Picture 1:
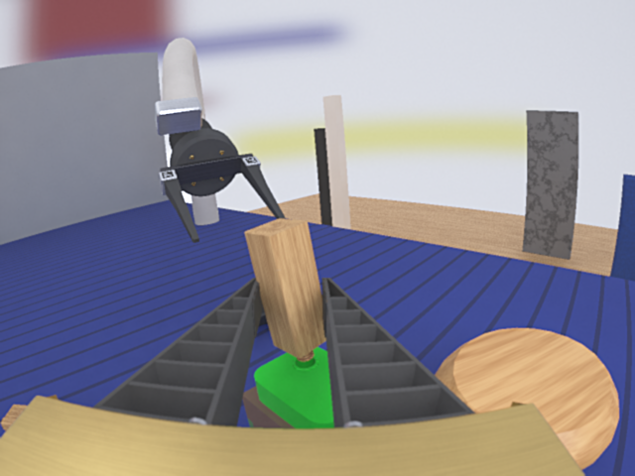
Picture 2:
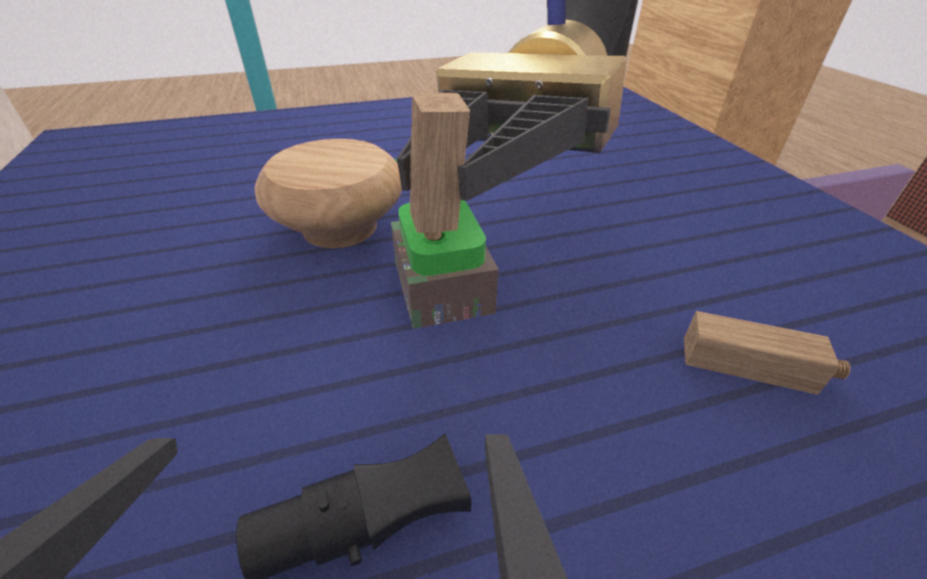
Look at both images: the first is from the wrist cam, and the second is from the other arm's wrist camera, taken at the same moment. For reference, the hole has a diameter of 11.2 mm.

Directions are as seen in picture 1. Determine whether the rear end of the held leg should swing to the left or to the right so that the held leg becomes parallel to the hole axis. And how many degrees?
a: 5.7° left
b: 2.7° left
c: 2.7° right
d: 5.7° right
d
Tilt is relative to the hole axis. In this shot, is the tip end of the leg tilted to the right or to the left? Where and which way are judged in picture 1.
It's tilted to the right.
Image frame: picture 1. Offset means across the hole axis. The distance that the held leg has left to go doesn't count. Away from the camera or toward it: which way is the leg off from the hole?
away
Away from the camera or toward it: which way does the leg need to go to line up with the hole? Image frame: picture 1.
toward
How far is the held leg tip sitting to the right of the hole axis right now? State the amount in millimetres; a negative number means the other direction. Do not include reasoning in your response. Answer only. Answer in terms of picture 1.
0.3
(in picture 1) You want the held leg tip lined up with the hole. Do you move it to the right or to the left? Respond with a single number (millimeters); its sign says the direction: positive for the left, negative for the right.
0.3
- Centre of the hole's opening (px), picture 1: [305, 361]
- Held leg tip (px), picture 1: [305, 356]
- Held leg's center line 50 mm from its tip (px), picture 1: [285, 272]
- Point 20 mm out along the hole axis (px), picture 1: [301, 330]
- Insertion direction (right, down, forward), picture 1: [0.08, 0.96, 0.28]
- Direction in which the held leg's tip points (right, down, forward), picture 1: [0.18, 0.94, 0.28]
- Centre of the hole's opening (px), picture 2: [435, 235]
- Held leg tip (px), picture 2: [432, 235]
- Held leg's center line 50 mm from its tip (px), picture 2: [437, 150]
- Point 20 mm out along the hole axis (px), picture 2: [433, 204]
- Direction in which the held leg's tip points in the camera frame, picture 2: [-0.09, 0.74, 0.67]
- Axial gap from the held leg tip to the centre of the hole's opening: 1.9 mm
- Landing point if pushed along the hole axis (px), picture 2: [432, 237]
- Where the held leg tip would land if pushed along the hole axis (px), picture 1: [305, 359]
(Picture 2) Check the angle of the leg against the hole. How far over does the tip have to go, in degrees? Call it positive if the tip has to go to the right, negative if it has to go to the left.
+5.0°
